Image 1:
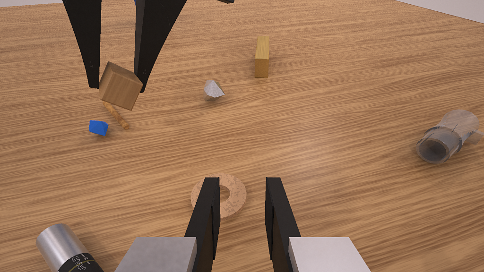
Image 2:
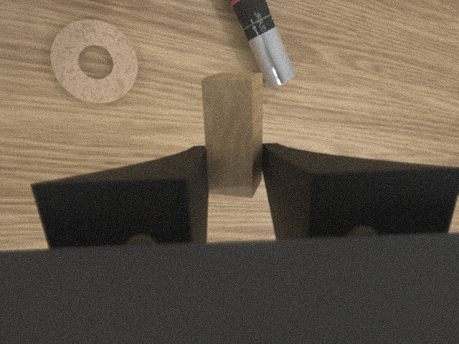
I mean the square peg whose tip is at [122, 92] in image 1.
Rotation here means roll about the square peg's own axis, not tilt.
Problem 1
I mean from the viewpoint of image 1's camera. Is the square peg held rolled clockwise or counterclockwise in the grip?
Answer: clockwise
